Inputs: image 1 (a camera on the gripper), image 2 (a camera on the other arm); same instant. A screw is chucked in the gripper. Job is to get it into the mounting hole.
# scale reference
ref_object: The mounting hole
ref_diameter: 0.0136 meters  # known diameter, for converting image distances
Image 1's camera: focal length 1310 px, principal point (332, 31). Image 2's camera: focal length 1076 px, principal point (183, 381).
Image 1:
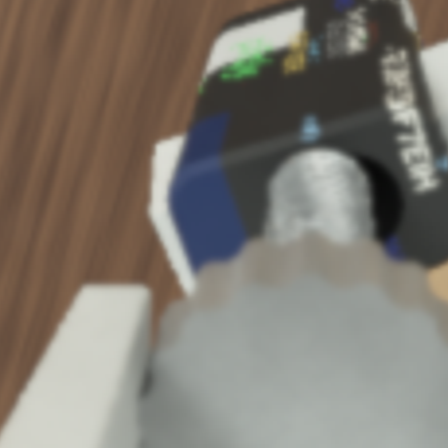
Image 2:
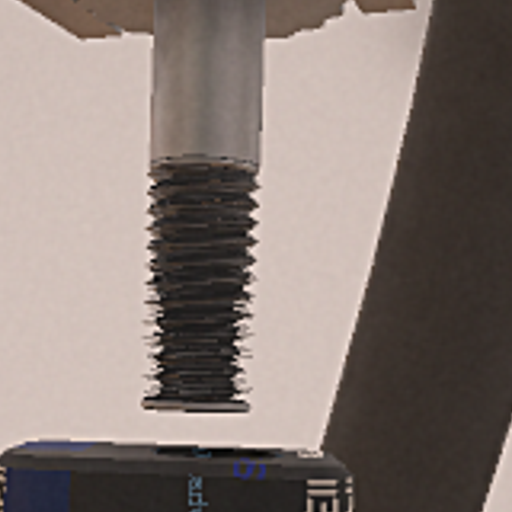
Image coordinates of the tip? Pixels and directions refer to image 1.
(319, 195)

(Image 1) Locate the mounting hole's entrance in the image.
(348, 205)

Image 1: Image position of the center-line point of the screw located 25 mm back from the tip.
(316, 292)

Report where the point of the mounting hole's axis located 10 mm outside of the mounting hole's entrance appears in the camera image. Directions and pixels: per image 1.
(349, 240)

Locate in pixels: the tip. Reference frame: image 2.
(195, 410)

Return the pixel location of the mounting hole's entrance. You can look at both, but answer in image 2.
(217, 453)

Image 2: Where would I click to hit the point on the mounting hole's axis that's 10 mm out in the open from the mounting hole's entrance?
(220, 354)

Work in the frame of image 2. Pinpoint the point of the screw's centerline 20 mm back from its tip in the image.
(202, 218)

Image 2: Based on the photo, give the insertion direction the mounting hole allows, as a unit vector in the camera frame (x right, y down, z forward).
[-0.03, 1.00, 0.01]

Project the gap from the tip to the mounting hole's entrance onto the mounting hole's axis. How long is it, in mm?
4 mm

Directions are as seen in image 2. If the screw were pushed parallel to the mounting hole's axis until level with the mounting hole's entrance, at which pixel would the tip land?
(194, 449)

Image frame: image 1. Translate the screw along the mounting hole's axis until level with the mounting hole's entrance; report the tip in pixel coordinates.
(319, 182)

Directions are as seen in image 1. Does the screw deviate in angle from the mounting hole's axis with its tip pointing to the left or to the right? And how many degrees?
0°

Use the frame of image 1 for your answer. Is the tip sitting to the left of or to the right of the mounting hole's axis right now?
left

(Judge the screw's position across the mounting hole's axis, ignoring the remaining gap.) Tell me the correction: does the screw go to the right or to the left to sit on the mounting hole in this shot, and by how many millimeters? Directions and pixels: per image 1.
To the right, 3 millimeters

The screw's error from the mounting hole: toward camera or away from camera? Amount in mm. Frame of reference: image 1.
Toward camera, 3 mm.

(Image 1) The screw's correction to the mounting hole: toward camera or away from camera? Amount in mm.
Away from camera, 3 mm.
